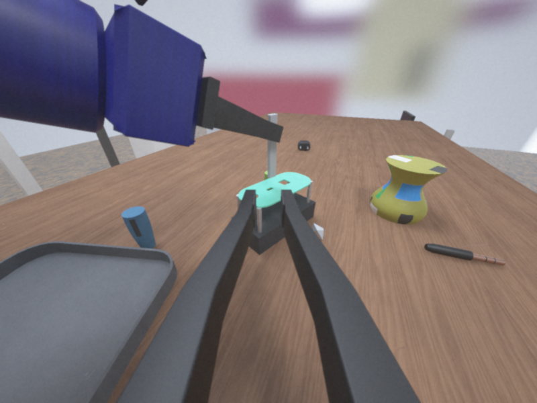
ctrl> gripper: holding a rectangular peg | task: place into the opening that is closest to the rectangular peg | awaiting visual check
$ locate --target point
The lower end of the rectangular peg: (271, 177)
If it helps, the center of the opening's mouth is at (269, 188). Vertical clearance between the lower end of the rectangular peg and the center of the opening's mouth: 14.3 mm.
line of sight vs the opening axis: 61.7°
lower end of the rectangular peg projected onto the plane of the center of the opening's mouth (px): (271, 187)
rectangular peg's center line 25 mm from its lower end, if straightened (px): (271, 156)
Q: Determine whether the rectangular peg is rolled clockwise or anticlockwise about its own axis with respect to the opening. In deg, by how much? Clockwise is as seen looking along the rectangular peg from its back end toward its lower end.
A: Can't tell exactly from this view: somewhere between 19.0° clockwise and 38.0° anticlockwise. I'd look again from closer, or from another side.
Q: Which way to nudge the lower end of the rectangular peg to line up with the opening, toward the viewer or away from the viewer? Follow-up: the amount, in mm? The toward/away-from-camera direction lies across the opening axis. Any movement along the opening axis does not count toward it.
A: Hard to tell from this view: probably between 10.0 mm toward and 1.0 mm away. I'd look again from closer, or from another side.
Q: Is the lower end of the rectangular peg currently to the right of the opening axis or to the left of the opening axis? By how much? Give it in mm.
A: right, 1.8 mm
